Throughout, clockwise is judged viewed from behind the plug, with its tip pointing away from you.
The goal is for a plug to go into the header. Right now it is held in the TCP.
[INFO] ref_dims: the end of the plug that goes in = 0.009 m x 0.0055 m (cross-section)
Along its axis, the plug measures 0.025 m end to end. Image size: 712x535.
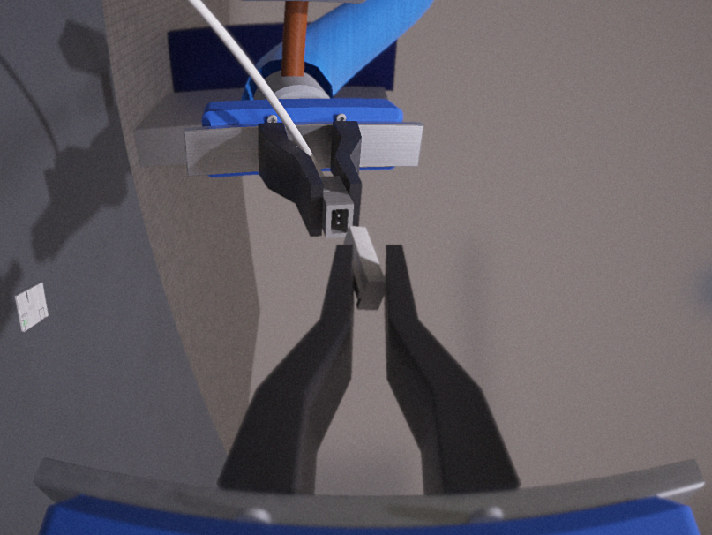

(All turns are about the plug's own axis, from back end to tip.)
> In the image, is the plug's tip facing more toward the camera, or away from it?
Away

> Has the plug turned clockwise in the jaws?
Yes
